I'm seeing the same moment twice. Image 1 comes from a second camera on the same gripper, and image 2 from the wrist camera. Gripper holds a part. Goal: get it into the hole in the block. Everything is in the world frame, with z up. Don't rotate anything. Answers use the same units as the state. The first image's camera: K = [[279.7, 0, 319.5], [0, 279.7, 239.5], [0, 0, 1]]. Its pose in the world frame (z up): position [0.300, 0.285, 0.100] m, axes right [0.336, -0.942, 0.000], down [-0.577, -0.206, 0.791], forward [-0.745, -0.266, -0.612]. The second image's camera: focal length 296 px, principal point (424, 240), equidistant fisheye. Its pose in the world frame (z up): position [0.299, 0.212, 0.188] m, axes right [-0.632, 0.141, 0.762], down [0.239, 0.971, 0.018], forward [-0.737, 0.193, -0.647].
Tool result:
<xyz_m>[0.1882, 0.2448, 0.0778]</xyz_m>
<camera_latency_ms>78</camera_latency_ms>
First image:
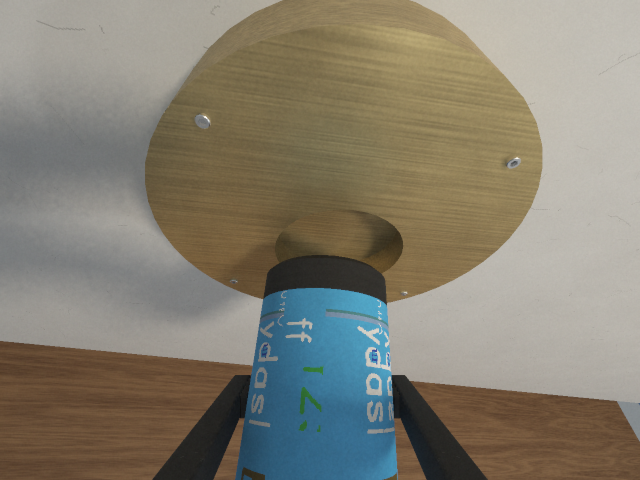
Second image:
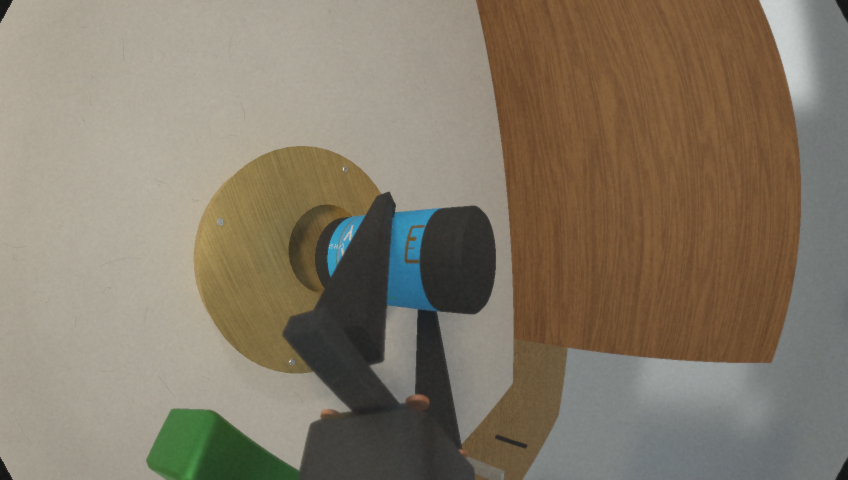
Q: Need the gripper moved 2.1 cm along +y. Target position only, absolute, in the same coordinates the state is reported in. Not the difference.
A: [0.1882, 0.2658, 0.0778]
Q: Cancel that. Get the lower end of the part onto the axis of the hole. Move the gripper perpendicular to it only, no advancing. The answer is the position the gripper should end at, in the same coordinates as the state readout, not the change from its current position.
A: [0.1902, 0.2395, 0.0778]
